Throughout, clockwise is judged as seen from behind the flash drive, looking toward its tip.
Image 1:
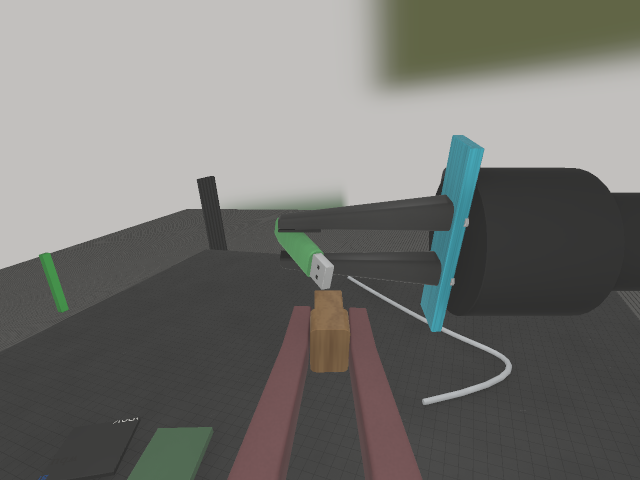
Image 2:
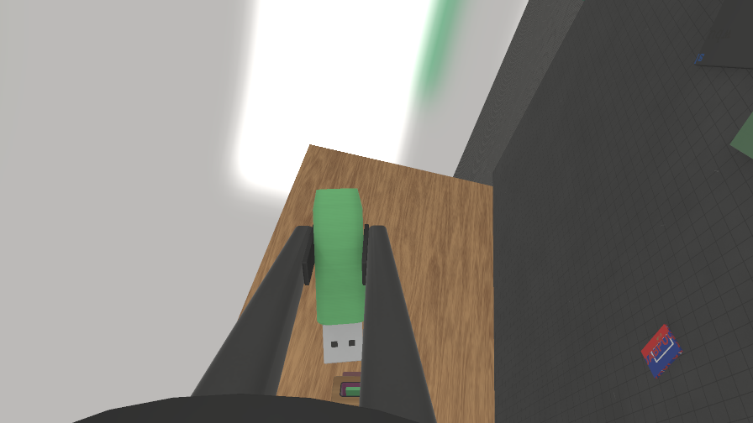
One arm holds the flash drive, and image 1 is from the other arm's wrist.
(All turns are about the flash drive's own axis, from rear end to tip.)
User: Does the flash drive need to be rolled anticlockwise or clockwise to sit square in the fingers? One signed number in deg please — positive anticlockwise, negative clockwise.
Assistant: -9
